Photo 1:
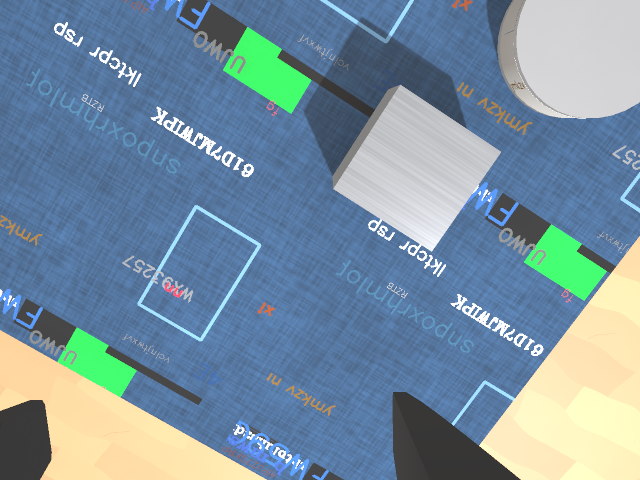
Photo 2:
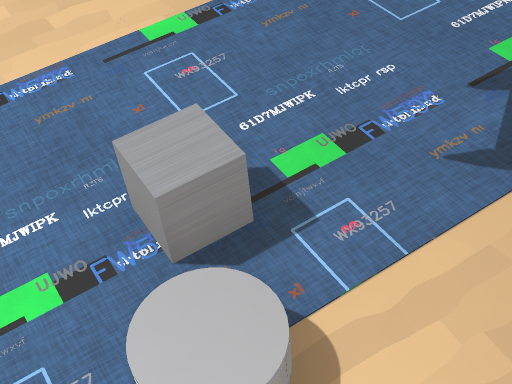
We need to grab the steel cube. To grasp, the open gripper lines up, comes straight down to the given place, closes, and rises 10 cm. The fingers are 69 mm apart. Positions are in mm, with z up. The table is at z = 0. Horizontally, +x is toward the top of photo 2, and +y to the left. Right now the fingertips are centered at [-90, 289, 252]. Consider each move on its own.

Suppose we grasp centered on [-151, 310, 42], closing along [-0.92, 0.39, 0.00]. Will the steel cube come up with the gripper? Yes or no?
No

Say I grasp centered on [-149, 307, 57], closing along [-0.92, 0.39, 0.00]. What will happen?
It slips out of the fingers as they lift.
